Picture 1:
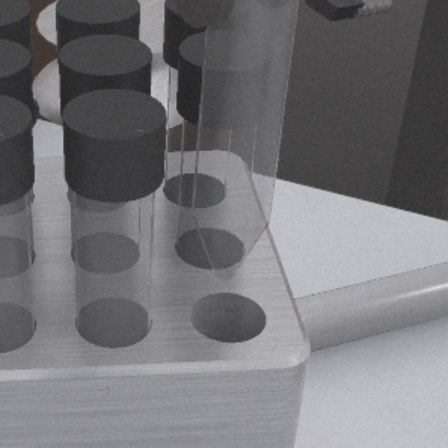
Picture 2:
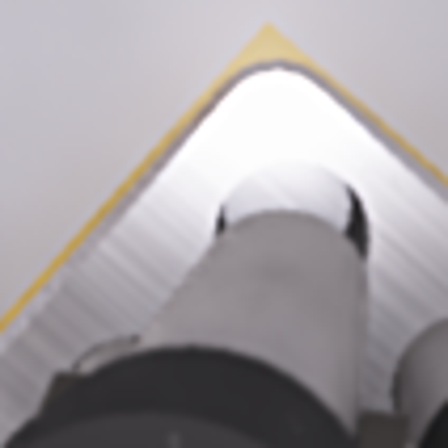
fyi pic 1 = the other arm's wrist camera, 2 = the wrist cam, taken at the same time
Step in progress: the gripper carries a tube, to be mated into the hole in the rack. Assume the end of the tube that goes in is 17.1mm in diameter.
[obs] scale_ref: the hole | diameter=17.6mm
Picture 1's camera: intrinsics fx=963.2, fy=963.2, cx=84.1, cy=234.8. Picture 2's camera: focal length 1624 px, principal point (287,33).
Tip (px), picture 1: (224,274)
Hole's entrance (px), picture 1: (227,316)
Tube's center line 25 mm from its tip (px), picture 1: (234,175)
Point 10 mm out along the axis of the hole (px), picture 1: (231,283)
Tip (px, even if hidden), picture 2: (292,269)
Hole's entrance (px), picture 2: (292,236)
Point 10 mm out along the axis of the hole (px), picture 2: (294,246)
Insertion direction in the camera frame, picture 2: [-0.01, 0.02, 1.00]
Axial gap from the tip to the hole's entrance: 11 mm
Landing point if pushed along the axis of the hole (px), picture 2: (290,256)
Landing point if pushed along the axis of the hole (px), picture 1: (220,311)
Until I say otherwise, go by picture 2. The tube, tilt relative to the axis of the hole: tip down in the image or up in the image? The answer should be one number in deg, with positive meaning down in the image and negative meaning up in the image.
-3
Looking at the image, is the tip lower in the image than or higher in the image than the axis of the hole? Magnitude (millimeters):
2 mm lower
